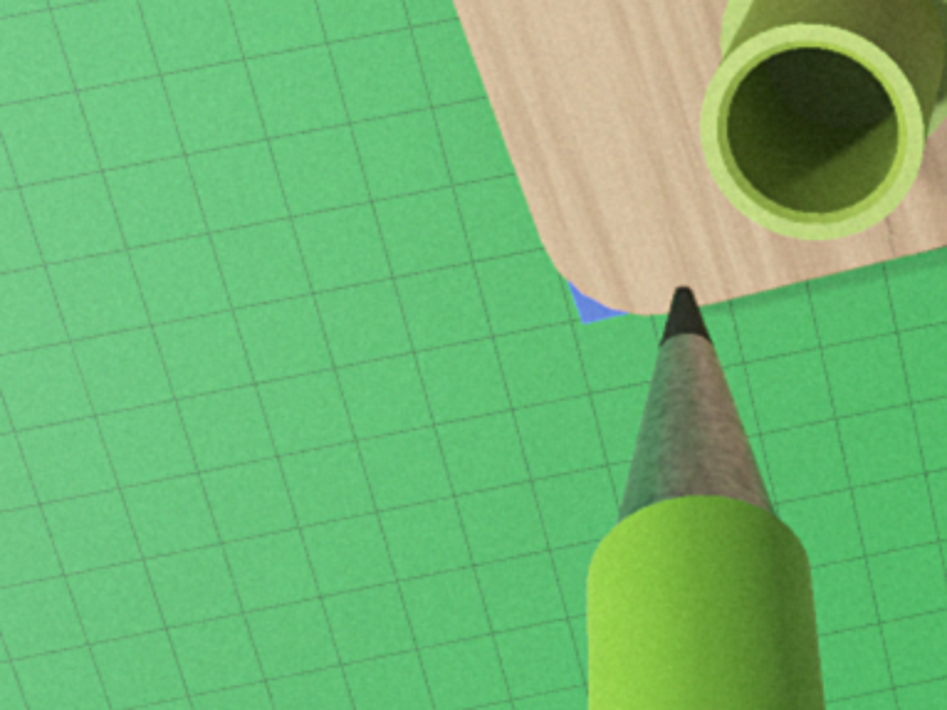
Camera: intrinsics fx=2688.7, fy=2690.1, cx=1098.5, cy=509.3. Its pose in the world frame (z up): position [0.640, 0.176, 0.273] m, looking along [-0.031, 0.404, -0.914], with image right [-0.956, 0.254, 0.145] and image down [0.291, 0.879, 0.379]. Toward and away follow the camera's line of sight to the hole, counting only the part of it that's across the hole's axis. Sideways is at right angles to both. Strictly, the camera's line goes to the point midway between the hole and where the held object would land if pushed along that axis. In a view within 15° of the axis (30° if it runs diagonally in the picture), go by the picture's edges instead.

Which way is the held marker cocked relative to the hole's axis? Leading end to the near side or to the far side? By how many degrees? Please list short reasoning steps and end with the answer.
Leading end at (683, 293)
30 mm back along its center line: (699, 570)
If it were straight, that would be at (607, 465)
The difference has a component of 74.5 px to the far side
At about 14.56 px/mm, that's 74.5 / 14.56 = 5.1 mm
Its rear end leans asin(5.1 / 30) = 10° that way, so its leading end points to the near side
=> near side, 10°
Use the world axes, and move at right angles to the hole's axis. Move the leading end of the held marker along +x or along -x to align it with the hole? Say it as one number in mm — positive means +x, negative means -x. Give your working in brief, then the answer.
Move right ≈ 4.5 mm, along [-0.77, 0.62, 0.13]
Move to the far side ≈ -2.2 mm, along [0.61, 0.78, -0.10]
x: 4.5 × -0.77 + -2.2 × 0.61 = -4.8 mm
=> -4.8
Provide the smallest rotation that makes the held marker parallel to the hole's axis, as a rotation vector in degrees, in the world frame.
[17, 5, -3]
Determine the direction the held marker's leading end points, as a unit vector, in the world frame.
[-0.06, -0.29, -0.95]
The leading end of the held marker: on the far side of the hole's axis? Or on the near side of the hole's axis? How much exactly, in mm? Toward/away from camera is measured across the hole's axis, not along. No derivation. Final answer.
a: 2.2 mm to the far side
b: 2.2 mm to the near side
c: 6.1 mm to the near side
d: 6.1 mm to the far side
a
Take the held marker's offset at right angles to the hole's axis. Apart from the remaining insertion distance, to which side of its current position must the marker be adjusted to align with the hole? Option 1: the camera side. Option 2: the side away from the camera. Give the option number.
1
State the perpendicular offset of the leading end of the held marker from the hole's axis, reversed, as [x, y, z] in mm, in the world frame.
[-4.8, 1.1, 0.8]
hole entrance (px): (812, 133)
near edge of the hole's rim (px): (843, 56)
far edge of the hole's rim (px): (781, 209)
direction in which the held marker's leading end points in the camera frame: [-0.15, -0.64, 0.76]
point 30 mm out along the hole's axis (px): (767, 254)
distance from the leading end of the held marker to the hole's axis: 5.0 mm
